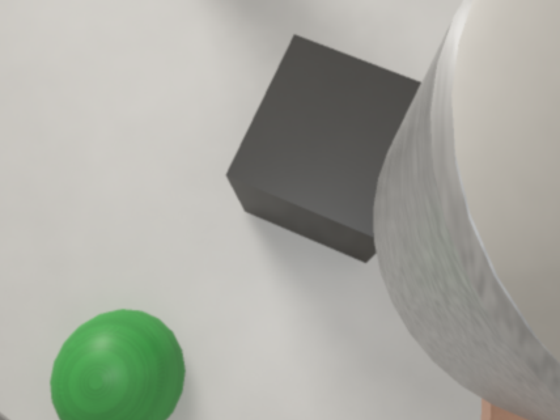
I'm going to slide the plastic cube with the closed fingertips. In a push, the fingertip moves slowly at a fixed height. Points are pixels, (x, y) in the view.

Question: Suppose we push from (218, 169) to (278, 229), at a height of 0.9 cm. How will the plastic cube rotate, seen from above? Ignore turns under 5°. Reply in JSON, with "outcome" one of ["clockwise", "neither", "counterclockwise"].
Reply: {"outcome": "counterclockwise"}
